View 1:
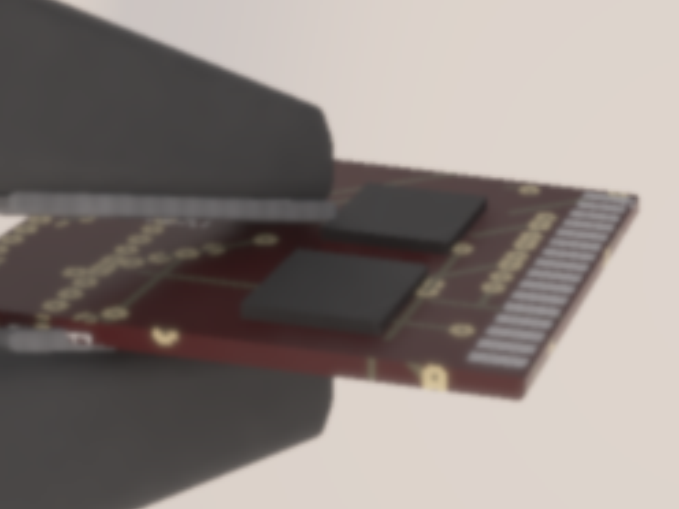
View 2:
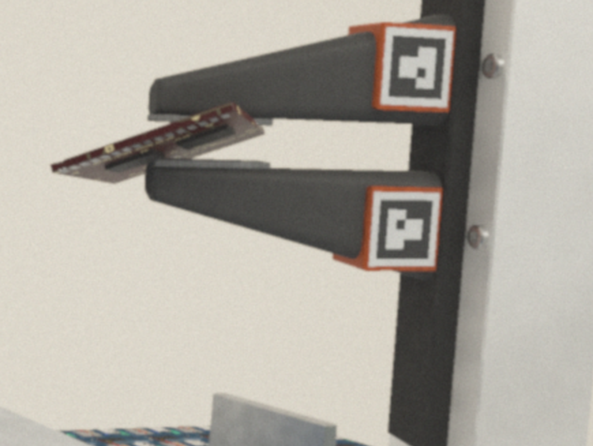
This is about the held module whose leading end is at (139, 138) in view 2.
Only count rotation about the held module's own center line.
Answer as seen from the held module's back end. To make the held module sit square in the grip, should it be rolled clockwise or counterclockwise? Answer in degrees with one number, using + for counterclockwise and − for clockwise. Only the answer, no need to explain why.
22
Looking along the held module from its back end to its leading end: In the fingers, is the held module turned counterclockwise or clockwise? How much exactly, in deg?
22 degrees clockwise
